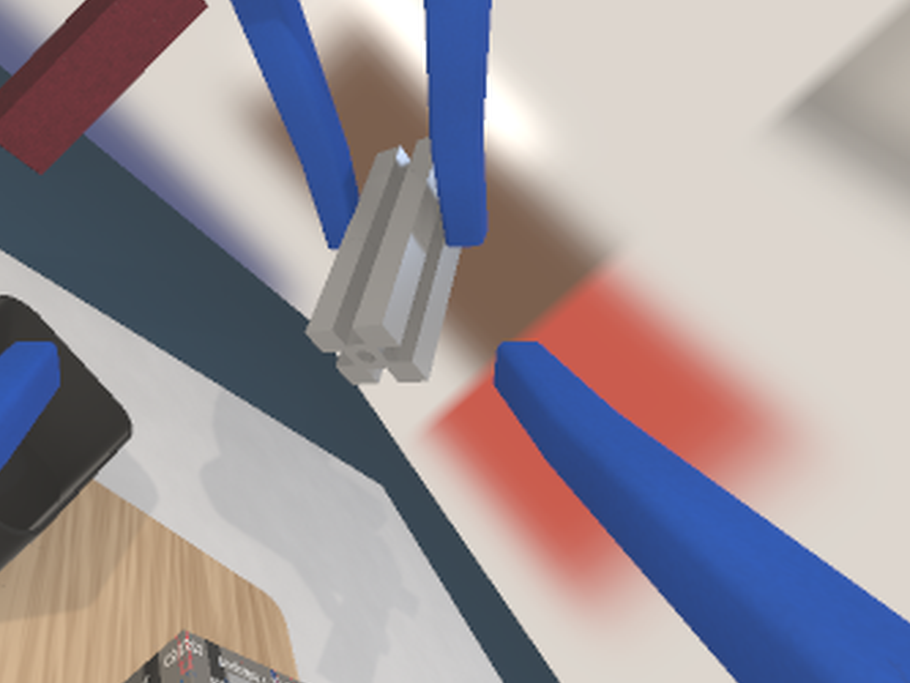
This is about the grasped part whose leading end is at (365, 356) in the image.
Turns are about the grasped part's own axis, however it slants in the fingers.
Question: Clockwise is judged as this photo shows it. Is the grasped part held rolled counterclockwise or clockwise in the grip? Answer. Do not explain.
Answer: Counterclockwise

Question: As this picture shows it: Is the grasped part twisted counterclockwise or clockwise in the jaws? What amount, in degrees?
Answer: Counterclockwise, 14°
